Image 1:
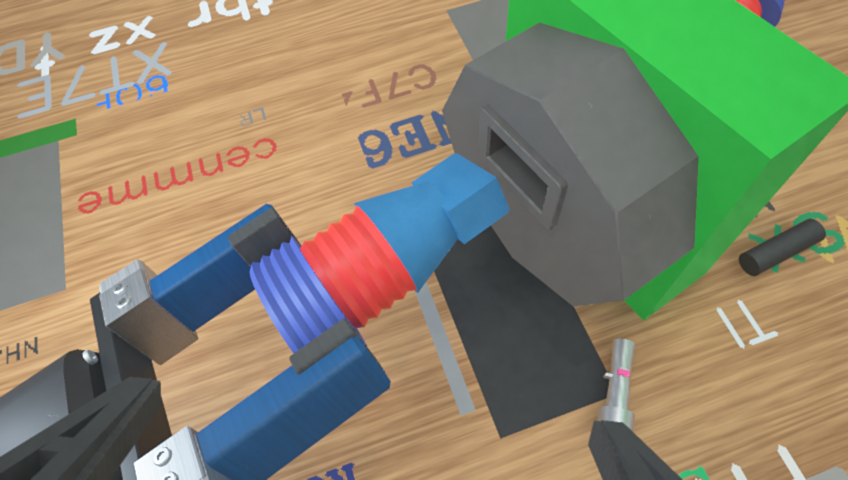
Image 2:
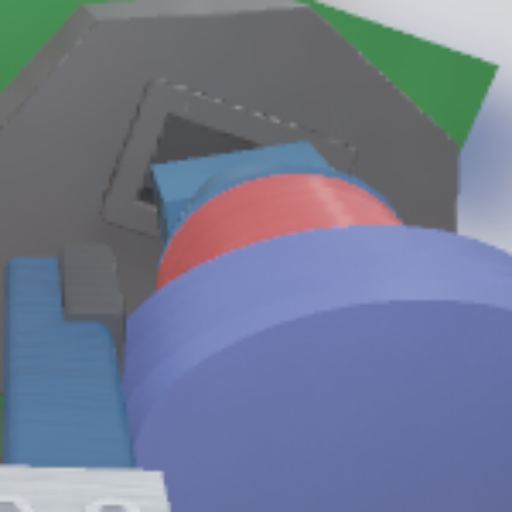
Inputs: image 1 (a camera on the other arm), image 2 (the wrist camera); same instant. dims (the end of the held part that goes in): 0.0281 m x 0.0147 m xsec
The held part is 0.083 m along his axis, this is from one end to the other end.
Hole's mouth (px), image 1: (514, 170)
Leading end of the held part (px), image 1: (482, 180)
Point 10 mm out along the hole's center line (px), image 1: (492, 184)
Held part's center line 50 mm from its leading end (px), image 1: (365, 262)
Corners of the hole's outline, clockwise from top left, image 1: (489, 127), (546, 185), (540, 212), (487, 157)
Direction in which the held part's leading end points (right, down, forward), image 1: [0.81, -0.57, 0.15]
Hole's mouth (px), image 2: (228, 185)
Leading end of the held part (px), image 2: (232, 189)
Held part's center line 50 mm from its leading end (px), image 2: (299, 309)
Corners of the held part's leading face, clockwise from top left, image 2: (153, 164), (302, 141), (309, 213), (163, 235)
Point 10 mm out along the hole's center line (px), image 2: (240, 198)
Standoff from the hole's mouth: 12.4 mm
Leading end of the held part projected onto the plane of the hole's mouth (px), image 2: (217, 173)
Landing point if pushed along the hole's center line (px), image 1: (510, 162)
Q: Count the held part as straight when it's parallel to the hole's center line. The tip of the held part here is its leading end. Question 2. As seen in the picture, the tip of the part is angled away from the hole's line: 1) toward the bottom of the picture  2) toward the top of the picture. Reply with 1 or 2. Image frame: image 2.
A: 2
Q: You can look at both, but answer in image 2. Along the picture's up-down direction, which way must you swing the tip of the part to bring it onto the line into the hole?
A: Downward
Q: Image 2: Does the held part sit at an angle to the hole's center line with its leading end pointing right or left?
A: Right
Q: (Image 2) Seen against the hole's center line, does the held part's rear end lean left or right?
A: Left
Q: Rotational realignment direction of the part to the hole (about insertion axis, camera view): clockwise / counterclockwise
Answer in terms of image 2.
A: clockwise
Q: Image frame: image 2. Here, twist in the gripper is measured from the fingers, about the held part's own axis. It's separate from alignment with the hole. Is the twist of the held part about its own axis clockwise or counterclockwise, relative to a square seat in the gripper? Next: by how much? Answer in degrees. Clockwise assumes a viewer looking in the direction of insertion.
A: Counterclockwise, 11°
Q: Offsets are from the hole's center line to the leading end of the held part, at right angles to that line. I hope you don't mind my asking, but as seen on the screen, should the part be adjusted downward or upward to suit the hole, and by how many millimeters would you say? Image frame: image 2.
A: Downward, 2.4 mm
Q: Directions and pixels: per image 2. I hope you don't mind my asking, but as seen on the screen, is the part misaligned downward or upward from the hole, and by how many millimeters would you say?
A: Upward, 2.4 mm
